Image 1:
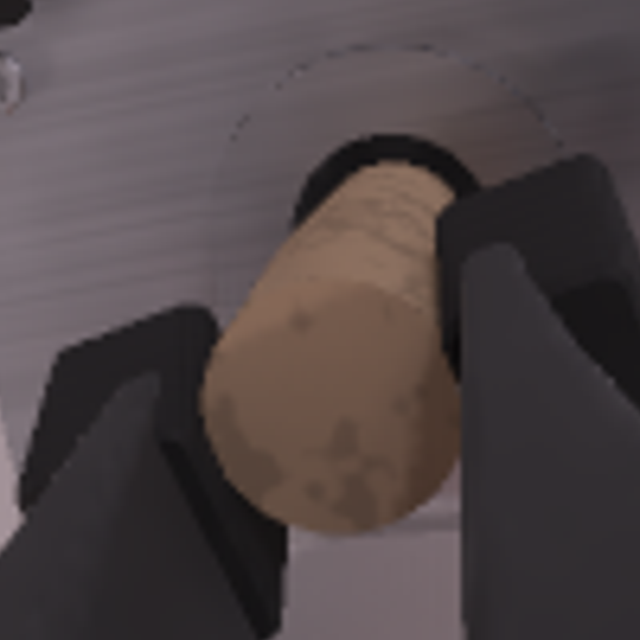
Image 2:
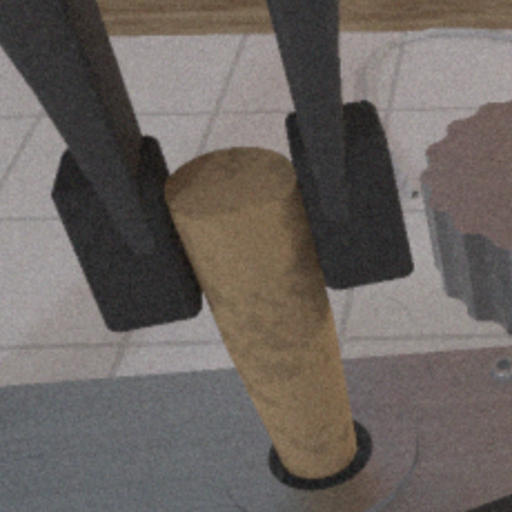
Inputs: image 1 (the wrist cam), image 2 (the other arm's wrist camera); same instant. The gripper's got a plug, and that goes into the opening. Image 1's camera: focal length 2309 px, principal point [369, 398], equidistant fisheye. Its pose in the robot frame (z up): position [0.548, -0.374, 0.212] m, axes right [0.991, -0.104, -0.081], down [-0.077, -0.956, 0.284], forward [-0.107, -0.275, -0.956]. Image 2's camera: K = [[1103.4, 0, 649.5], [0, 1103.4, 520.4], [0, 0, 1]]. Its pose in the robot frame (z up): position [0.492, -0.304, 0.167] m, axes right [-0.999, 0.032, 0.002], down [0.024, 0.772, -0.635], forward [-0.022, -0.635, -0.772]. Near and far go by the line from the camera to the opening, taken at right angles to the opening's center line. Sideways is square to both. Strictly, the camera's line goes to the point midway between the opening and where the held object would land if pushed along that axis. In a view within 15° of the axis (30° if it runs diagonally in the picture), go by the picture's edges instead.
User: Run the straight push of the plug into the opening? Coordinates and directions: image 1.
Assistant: Yes. It's lined up and straight, so slide it straight in.
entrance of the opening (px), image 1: [392, 233]
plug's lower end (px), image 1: [394, 233]
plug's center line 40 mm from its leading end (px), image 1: [337, 401]
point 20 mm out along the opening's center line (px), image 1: [369, 304]
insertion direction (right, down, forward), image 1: [0.08, -0.28, 0.96]
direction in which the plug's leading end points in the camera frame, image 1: [0.08, -0.28, 0.95]
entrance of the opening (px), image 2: [320, 451]
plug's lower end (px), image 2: [319, 450]
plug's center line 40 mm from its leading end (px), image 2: [234, 193]
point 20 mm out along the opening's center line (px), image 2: [282, 338]
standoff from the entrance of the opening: 0 mm
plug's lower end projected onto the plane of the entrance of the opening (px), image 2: [319, 451]
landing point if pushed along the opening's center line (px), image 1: [394, 233]
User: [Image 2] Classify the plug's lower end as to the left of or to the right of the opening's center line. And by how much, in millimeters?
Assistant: 0 mm
